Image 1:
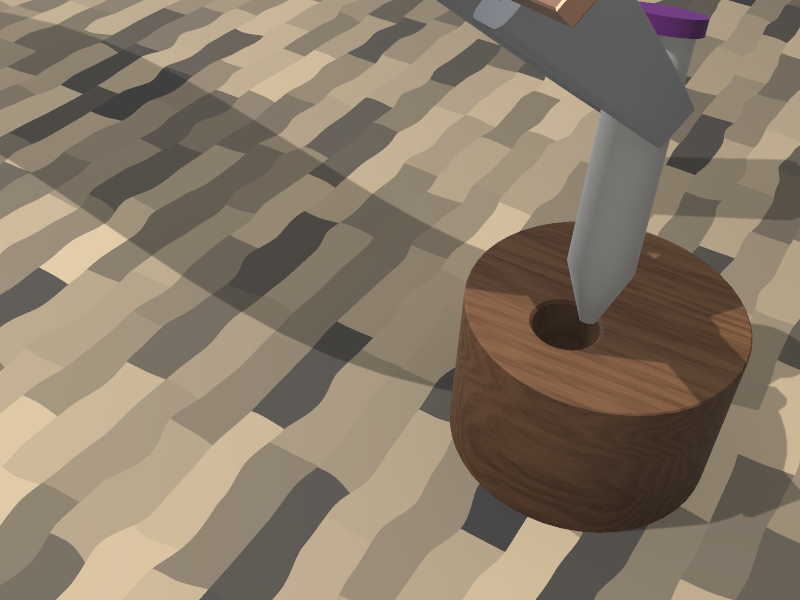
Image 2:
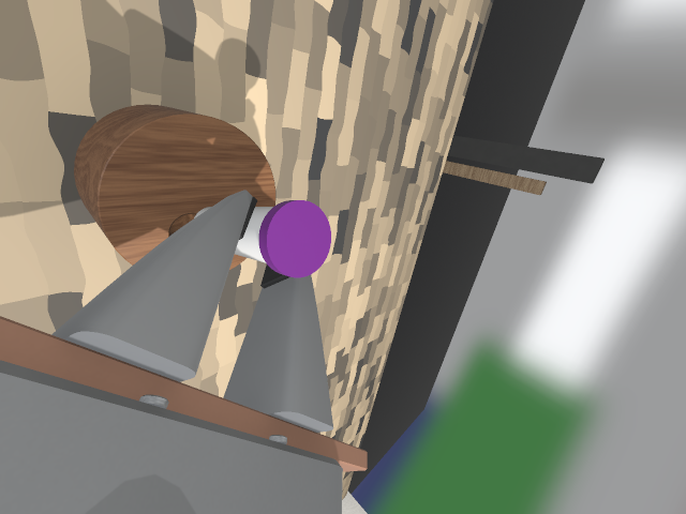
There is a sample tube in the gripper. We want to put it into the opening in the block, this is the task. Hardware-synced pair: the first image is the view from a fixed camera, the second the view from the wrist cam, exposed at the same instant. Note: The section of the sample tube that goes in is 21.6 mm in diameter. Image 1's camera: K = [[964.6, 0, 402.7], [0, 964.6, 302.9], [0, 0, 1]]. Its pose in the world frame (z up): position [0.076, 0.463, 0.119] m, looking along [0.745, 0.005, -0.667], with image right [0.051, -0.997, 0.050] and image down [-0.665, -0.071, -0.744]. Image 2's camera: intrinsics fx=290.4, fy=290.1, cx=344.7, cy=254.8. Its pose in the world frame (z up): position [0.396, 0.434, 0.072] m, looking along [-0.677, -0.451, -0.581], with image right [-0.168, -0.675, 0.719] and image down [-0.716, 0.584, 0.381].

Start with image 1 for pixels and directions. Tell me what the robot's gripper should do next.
Tilt the sample tube's rear end 17° toward the camera, pivoting on its leading end. Shift the sample tube 6.3 mm left and 3.0 mm toward the camera. Then guide it straight in.
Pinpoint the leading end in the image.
(587, 320)
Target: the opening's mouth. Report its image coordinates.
(566, 324)
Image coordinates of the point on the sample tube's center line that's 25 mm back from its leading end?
(604, 249)
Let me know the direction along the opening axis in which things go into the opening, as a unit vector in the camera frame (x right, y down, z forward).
[-0.05, 0.74, 0.67]
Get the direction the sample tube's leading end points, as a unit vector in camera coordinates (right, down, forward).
[-0.13, 0.89, 0.43]
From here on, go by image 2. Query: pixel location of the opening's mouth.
(191, 233)
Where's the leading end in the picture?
(202, 225)
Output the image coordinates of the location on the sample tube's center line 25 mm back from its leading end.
(218, 227)
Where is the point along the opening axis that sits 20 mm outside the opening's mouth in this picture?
(207, 246)
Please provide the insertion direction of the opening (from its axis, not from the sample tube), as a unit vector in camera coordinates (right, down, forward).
[-0.72, -0.38, 0.58]
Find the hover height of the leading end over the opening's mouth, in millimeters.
1.0 mm
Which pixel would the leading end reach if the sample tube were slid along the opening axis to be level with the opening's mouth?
(201, 224)
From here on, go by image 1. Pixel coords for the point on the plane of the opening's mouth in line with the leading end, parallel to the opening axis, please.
(587, 322)
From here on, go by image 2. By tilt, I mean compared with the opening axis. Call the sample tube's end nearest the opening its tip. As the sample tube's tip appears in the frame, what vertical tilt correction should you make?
Tip tilted up
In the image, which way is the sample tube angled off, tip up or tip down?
Tip down
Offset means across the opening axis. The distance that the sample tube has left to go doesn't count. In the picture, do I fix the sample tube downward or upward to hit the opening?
Fix it downward in the picture.
